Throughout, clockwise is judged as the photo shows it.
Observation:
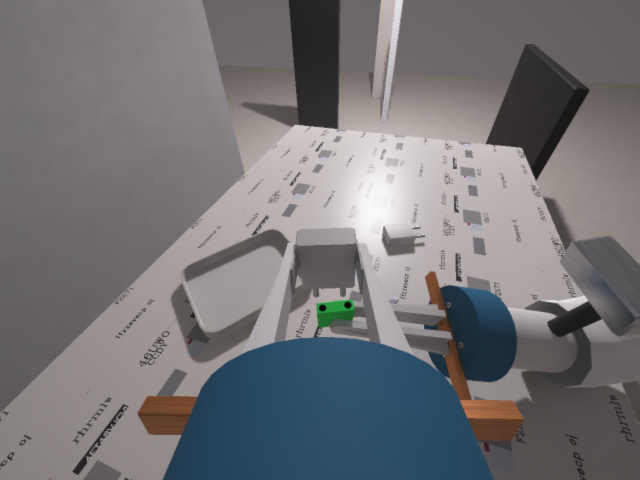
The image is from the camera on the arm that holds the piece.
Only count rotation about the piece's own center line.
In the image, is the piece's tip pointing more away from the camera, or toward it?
away
